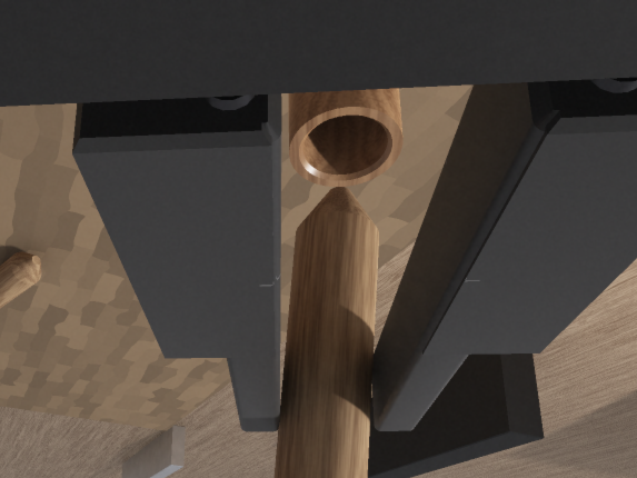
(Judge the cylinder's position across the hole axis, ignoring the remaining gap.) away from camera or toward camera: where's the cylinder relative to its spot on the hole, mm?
away from camera, 3 mm
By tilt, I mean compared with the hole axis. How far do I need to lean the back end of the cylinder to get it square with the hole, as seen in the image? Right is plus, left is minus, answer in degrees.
5.4°
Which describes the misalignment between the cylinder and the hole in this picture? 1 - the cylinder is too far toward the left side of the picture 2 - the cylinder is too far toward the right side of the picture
1
